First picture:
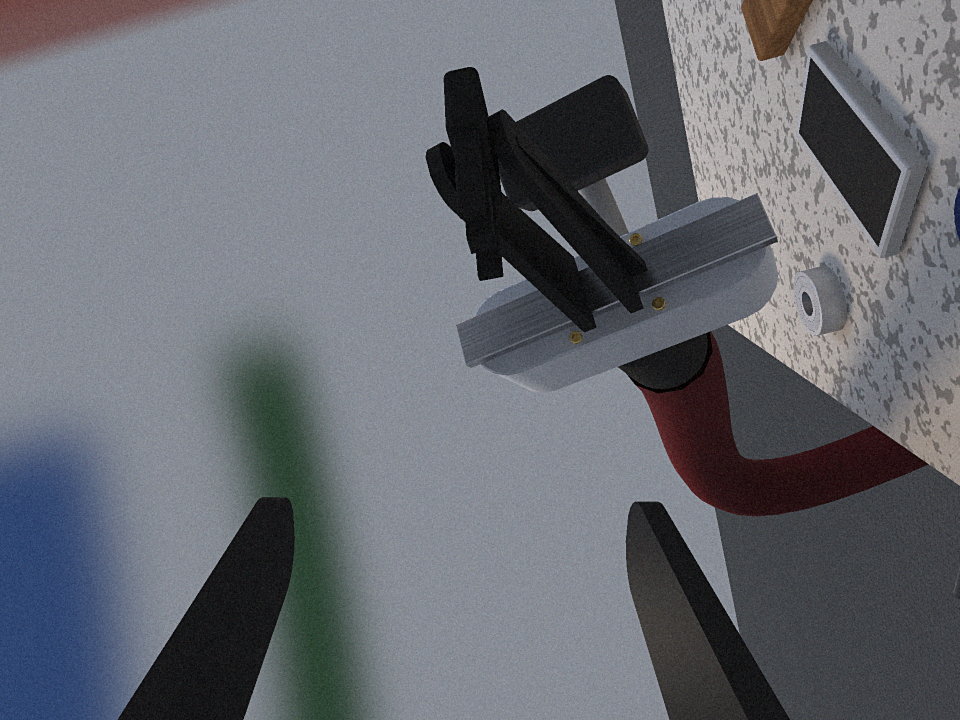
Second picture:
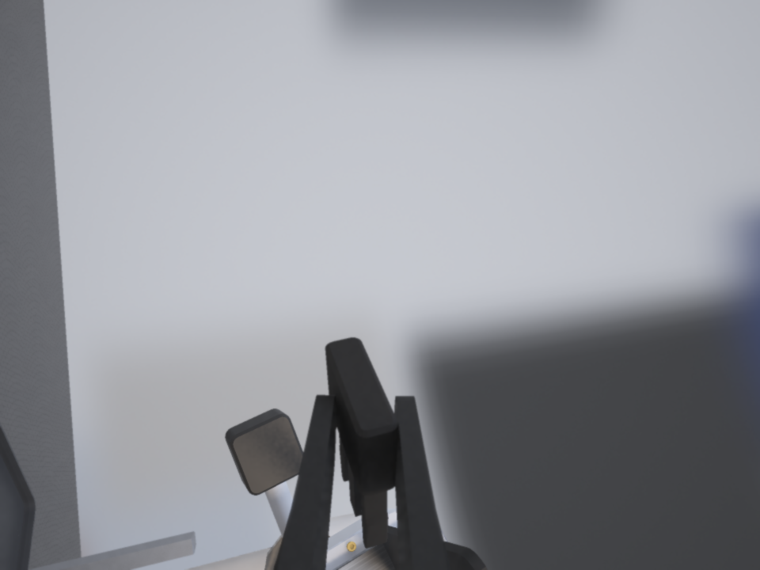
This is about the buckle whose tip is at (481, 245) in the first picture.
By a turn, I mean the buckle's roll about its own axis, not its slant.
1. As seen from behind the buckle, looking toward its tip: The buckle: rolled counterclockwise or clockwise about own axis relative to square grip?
Counterclockwise
